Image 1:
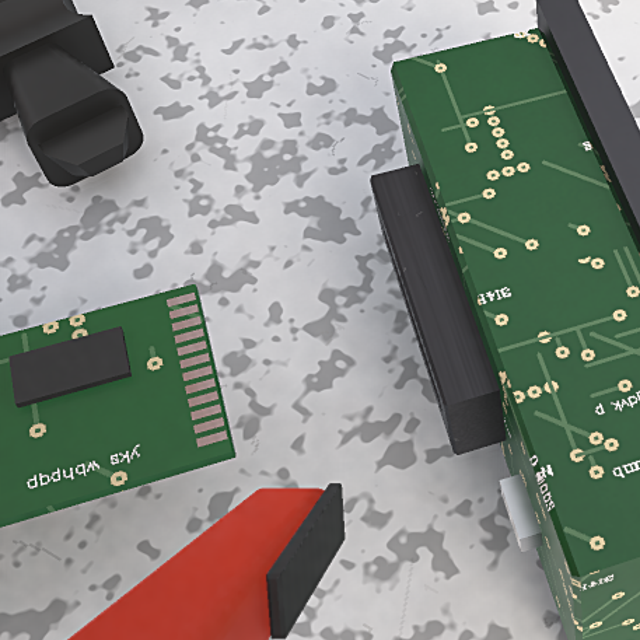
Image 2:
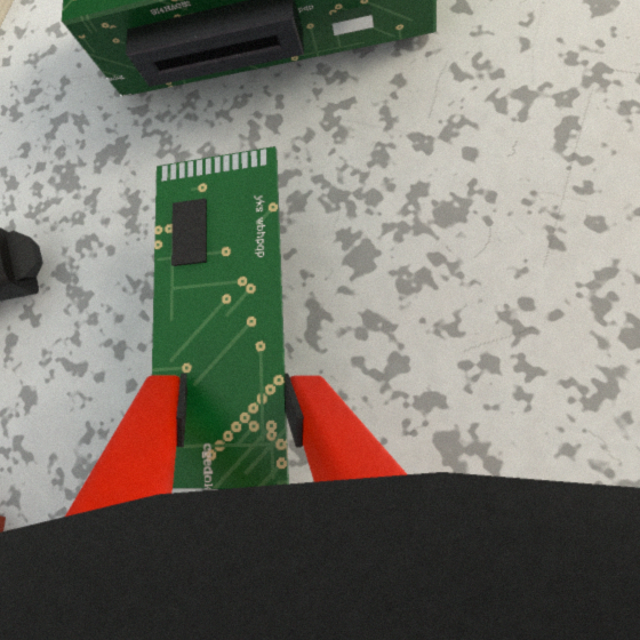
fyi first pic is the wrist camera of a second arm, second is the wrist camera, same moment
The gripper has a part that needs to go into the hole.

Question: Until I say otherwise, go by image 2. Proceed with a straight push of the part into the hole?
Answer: Yes. It's lined up and straight, so guide it straight in.

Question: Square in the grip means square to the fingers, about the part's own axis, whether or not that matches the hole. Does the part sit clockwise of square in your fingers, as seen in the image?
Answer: No

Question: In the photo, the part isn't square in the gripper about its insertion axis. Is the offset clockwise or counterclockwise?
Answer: Counterclockwise

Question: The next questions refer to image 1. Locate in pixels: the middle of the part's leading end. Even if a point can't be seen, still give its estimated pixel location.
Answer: (215, 367)

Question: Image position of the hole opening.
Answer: (410, 313)

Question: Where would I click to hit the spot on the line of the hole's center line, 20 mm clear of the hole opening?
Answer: (259, 355)

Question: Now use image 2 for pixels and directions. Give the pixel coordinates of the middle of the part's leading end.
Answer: (215, 157)

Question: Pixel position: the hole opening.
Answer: (215, 55)

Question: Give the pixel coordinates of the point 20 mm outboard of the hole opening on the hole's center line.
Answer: (215, 134)

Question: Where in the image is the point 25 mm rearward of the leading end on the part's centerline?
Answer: (215, 268)

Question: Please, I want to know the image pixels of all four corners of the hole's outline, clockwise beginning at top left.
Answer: (153, 63), (275, 36), (279, 47), (159, 72)

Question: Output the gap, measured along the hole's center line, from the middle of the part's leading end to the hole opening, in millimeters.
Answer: 25.6

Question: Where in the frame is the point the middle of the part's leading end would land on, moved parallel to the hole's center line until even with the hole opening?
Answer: (214, 55)

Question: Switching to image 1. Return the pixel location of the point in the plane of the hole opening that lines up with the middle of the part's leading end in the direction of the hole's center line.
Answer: (410, 312)

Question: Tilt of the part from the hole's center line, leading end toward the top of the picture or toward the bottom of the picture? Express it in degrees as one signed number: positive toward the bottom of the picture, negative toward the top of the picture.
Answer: 0
